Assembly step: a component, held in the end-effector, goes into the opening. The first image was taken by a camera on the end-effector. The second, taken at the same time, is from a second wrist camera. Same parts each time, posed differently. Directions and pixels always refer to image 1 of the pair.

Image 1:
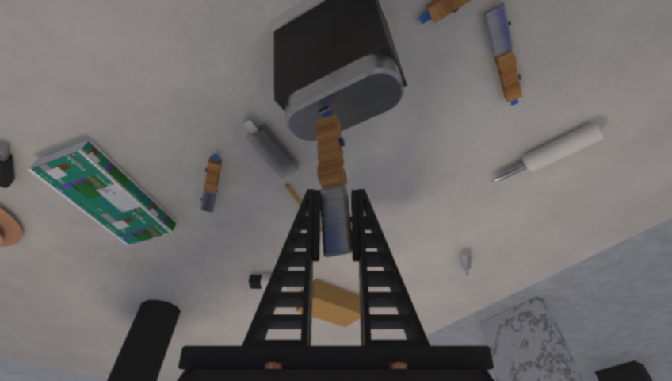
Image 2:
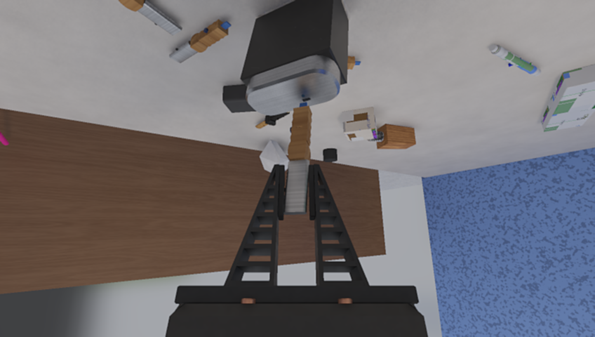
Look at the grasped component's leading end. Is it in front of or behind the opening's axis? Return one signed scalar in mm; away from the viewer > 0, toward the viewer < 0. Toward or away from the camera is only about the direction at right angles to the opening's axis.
-0.2

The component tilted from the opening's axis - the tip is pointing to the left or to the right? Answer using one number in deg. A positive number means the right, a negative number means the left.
+2

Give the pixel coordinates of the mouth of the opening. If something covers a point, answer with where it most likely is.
(323, 109)

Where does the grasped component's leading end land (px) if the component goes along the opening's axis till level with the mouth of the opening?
(326, 108)

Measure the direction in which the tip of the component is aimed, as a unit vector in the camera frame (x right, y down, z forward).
[-0.07, -0.87, 0.50]

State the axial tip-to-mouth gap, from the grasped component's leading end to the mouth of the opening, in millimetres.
2.5 mm

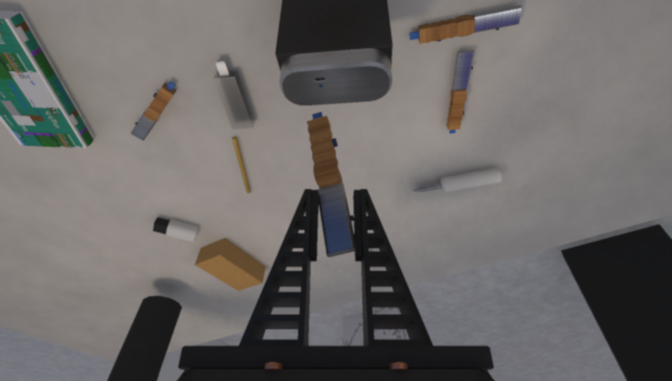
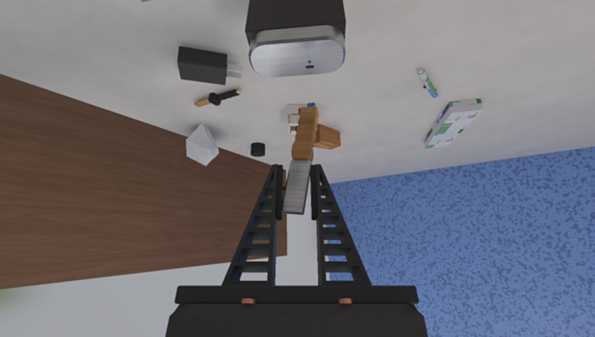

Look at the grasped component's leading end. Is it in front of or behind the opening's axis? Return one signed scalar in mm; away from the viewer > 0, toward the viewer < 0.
-3.9

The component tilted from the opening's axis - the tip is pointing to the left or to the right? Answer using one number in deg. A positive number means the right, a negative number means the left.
-9

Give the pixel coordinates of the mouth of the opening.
(319, 79)

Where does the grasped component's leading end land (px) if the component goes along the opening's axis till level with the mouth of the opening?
(318, 73)

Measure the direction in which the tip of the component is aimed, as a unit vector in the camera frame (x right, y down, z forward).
[-0.16, -0.85, 0.50]

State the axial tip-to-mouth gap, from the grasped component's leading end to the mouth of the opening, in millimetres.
26.3 mm

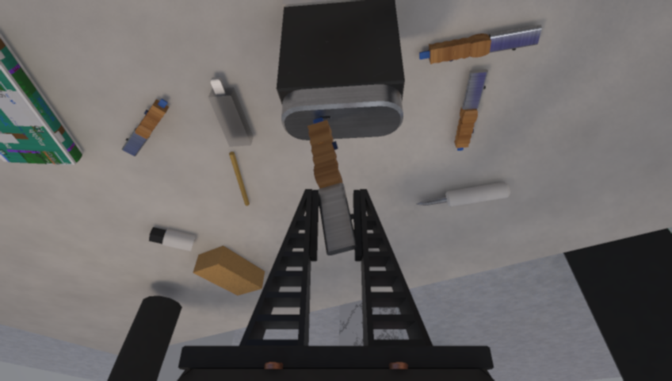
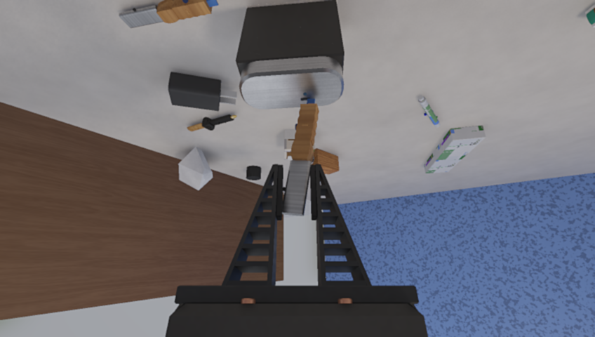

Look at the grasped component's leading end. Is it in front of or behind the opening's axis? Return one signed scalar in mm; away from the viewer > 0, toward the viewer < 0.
+0.7

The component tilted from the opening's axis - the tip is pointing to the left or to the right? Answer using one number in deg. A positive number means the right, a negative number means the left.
-8

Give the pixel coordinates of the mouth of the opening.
(325, 117)

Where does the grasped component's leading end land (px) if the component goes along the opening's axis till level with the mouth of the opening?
(317, 118)

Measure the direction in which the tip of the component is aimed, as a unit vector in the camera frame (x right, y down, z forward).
[-0.16, -0.81, 0.57]

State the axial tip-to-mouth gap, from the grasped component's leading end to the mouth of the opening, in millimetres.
0.6 mm

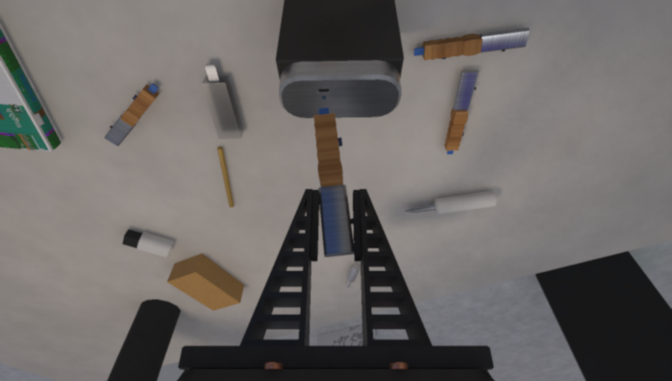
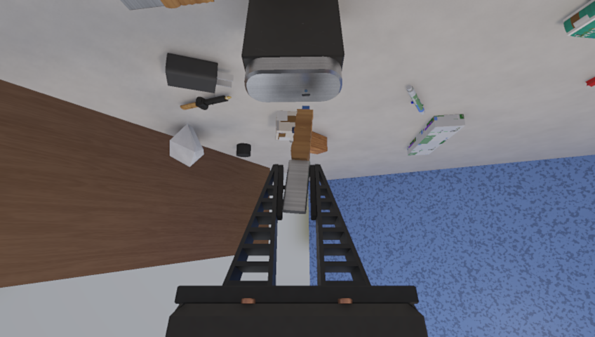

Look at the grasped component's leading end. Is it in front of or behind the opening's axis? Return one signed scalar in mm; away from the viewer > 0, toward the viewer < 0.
+1.6

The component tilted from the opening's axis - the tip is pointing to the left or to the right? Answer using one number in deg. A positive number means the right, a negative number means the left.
-6

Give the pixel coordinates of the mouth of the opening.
(323, 90)

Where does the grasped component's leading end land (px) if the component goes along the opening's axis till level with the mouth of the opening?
(324, 93)

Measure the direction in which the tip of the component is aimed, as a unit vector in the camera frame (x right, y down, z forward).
[-0.10, -0.89, 0.44]

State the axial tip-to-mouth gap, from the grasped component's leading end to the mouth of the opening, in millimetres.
10.0 mm

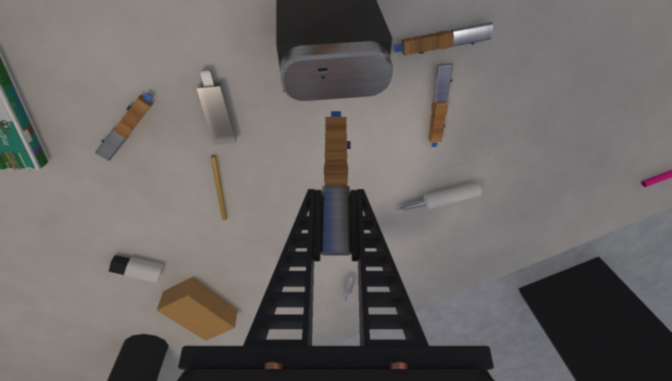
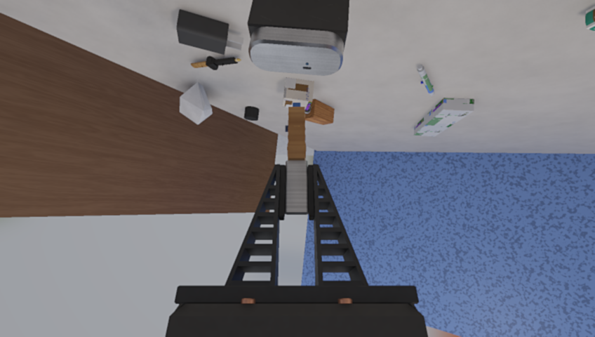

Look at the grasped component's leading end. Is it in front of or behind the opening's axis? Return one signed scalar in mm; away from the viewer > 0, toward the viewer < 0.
+4.0

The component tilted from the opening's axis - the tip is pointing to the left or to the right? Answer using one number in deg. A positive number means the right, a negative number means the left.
+7

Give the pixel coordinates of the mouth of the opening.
(322, 70)

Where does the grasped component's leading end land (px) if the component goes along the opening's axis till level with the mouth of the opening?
(329, 76)

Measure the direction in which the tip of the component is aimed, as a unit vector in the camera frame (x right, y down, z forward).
[0.00, -0.87, 0.50]

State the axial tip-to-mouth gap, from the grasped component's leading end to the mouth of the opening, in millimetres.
29.0 mm
